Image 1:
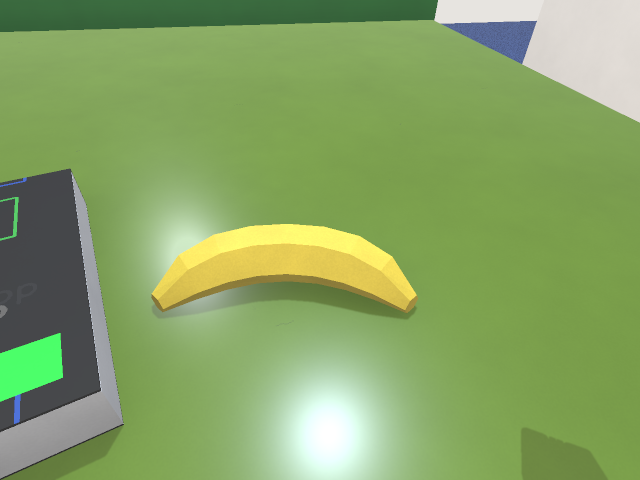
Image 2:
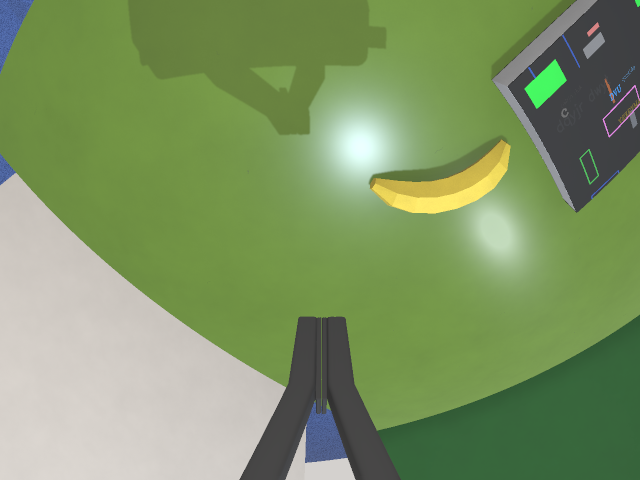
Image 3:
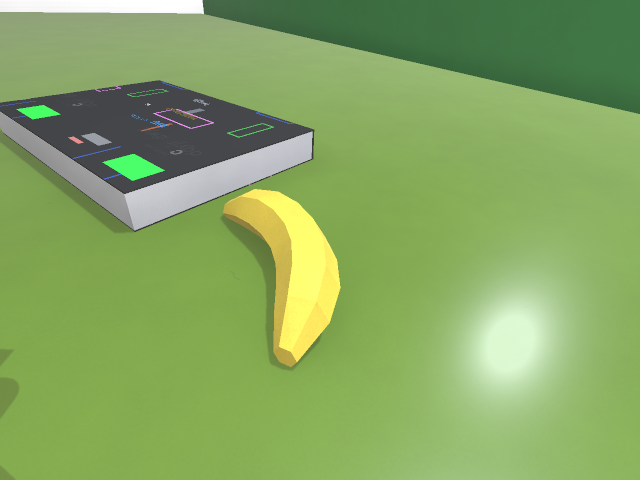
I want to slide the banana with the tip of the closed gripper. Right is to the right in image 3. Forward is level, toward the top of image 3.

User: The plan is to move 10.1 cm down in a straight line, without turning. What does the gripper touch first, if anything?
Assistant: Nothing
